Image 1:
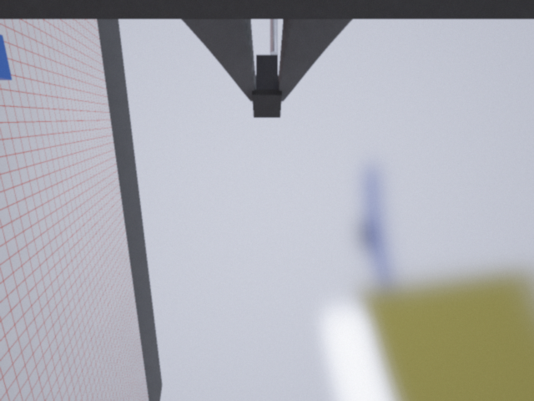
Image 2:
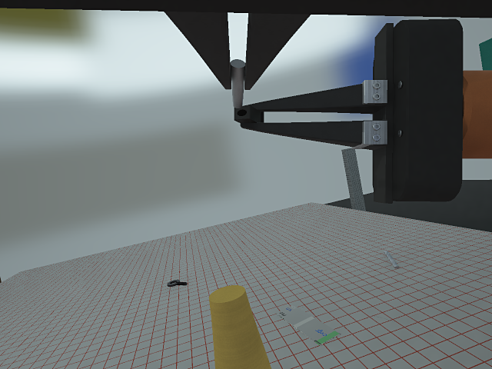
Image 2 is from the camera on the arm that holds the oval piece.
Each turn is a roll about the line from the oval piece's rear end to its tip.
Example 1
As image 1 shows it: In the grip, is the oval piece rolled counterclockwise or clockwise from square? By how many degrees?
6° counterclockwise
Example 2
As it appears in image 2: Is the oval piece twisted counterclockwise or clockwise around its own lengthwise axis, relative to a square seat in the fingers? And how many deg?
6° clockwise
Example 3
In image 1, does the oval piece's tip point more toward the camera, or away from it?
toward
